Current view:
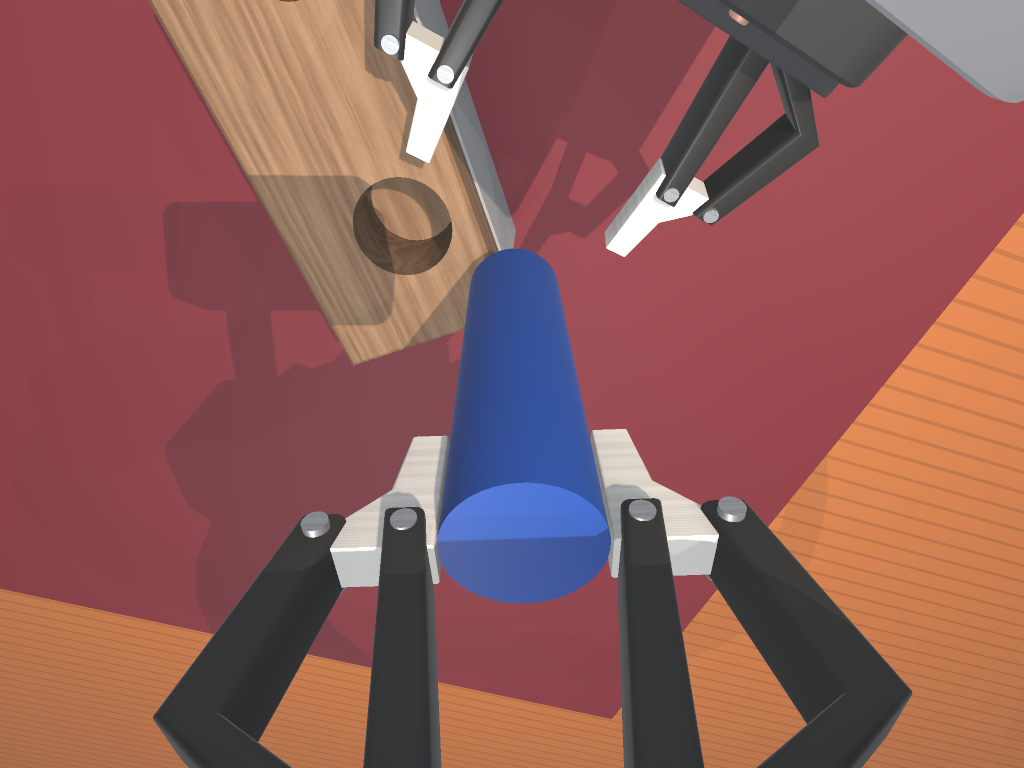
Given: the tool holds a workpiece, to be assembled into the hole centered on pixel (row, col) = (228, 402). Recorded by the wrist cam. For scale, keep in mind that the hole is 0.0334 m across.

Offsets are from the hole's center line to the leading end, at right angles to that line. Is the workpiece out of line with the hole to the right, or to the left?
right

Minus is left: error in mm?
39.2 mm

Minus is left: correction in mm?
-39.2 mm

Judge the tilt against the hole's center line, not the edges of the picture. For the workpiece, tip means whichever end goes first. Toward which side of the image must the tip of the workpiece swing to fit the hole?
Left

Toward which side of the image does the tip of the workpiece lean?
Right

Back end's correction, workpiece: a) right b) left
a

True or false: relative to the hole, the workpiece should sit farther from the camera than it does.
False

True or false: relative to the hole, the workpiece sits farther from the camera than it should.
True

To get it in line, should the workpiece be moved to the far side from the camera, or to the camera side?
To the camera side, 13.5 mm.
